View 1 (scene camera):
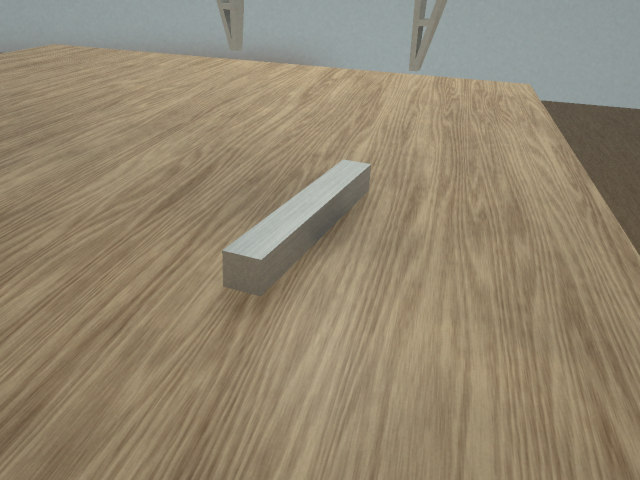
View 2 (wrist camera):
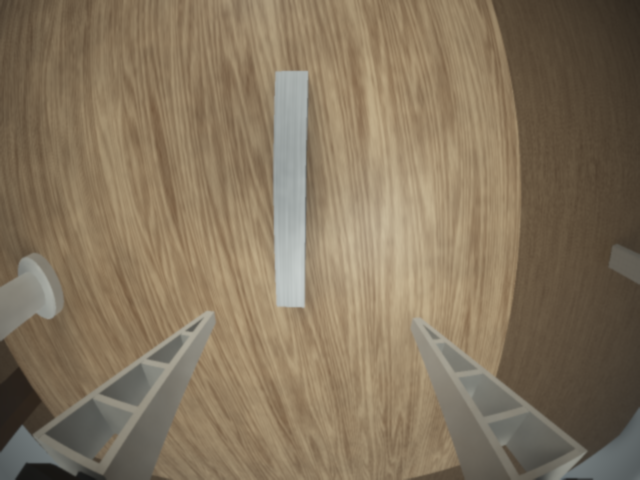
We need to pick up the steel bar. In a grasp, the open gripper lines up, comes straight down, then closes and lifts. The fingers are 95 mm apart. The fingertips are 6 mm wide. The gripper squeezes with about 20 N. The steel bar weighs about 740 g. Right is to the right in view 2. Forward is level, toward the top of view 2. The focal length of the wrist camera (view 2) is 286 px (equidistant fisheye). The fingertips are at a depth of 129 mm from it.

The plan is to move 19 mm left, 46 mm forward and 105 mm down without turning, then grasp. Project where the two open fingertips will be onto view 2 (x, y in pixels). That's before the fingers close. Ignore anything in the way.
(230, 192) and (352, 195)

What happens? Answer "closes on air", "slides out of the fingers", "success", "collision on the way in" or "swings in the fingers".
success
